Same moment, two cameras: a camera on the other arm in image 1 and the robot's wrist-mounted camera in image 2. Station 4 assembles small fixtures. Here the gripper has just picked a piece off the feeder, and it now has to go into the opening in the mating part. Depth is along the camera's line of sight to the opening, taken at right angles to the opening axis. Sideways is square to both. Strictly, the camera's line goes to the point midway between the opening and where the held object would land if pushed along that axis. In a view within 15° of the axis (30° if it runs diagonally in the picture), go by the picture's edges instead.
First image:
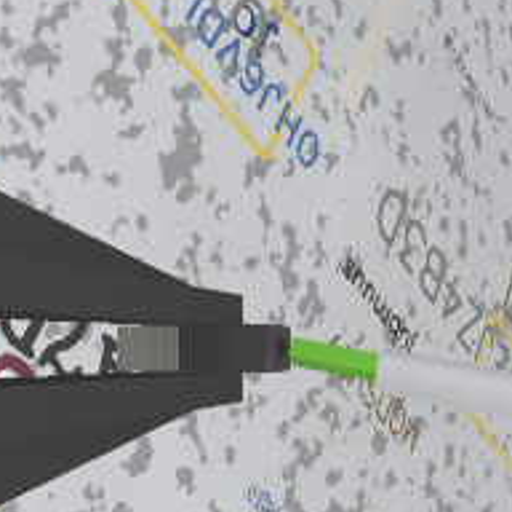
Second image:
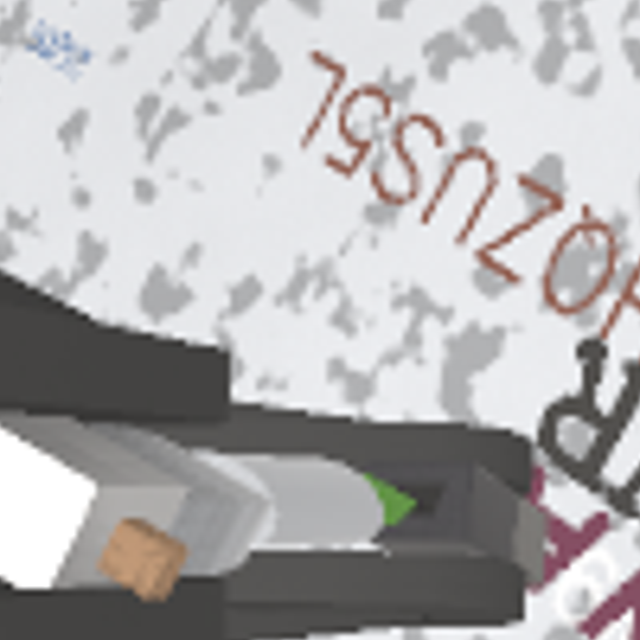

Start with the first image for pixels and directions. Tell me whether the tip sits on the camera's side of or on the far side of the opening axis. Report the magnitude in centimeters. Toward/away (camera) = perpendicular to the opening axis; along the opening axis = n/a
0.17 cm to the camera's side
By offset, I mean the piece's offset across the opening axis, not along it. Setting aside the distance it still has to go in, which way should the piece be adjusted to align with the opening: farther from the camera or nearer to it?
Farther
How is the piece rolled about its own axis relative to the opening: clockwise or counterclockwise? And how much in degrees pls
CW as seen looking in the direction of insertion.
28.3° clockwise
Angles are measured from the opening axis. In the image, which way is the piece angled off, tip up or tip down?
Tip up
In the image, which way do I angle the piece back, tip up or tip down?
Tip down
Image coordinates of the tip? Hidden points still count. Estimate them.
(293, 352)
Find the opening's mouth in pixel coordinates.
(281, 348)
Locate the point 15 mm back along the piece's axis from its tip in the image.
(398, 373)
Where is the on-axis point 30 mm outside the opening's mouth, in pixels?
(495, 348)
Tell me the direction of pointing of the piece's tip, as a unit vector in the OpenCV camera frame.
[-0.93, -0.18, 0.33]
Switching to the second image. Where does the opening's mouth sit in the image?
(415, 499)
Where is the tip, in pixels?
(386, 501)
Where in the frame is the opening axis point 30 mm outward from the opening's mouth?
(281, 418)
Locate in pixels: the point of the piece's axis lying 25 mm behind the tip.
(277, 500)
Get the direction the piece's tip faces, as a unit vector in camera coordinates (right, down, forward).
[0.35, -0.03, 0.94]
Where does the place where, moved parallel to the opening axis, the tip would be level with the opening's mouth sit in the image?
(395, 506)
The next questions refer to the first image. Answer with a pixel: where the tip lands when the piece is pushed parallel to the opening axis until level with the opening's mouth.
(277, 352)
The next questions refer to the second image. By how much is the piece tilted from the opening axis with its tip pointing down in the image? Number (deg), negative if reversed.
-8.5
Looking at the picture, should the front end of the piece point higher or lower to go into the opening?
lower
